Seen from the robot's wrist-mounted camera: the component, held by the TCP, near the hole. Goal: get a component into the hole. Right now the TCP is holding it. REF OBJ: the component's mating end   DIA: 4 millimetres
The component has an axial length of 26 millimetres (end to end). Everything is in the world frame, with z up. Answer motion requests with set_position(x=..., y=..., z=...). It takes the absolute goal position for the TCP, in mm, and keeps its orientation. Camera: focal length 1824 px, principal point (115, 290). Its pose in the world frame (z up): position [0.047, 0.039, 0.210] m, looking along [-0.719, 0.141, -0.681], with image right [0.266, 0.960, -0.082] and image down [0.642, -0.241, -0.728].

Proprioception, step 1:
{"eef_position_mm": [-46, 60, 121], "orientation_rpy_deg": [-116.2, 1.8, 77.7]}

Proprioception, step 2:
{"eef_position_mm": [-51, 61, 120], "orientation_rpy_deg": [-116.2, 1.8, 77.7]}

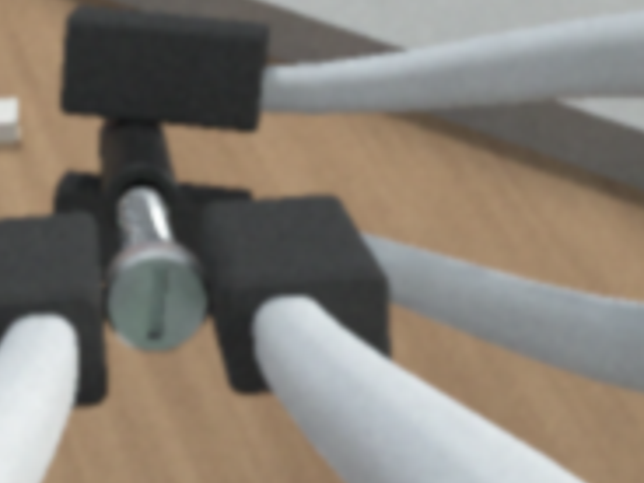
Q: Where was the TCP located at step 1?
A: [-46, 60, 121]

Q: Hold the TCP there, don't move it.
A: set_position(x=-51, y=61, z=120)
